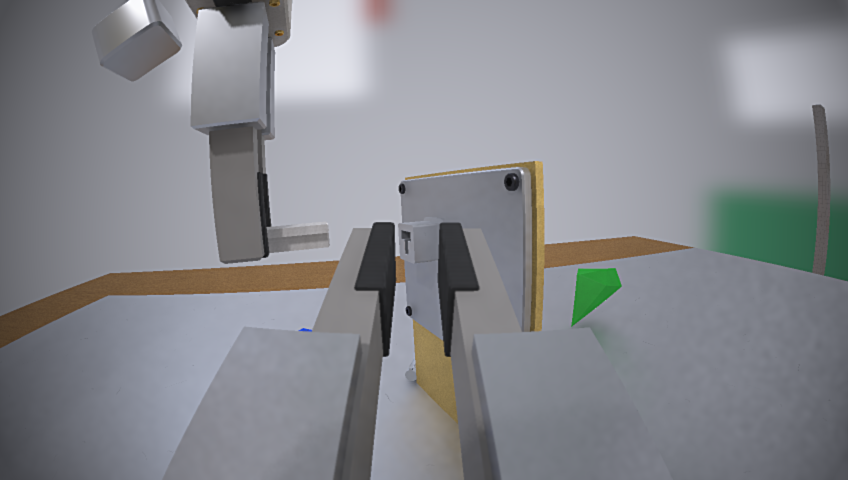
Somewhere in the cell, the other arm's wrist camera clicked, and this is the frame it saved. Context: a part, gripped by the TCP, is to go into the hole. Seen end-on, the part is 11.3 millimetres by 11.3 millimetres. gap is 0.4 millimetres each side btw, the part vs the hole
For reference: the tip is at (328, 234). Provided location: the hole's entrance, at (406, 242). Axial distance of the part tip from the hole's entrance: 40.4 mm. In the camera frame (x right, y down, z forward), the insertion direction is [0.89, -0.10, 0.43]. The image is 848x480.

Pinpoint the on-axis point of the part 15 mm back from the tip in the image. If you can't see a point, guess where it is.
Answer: (297, 237)

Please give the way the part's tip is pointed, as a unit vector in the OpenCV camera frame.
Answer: [0.95, -0.10, 0.31]

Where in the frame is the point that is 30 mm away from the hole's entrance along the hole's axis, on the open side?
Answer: (349, 249)

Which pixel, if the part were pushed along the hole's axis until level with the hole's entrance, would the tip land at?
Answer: (407, 226)

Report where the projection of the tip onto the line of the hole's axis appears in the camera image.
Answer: (329, 251)

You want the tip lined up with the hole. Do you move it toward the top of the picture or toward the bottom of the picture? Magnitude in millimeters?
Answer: 8 mm down

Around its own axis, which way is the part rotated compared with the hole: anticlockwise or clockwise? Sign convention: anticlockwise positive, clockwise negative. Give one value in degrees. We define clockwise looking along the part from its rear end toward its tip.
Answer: -2.4

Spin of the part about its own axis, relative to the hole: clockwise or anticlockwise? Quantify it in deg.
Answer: 2.4 degrees clockwise

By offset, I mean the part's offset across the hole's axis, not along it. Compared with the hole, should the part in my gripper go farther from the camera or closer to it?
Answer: It should go farther from the camera.

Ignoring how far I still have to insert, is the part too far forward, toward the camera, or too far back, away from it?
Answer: It's too far forward.

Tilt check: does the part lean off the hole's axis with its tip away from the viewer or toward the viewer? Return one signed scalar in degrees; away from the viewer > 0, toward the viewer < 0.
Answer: -8.0

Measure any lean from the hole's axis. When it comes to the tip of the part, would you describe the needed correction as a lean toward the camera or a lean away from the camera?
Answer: Away
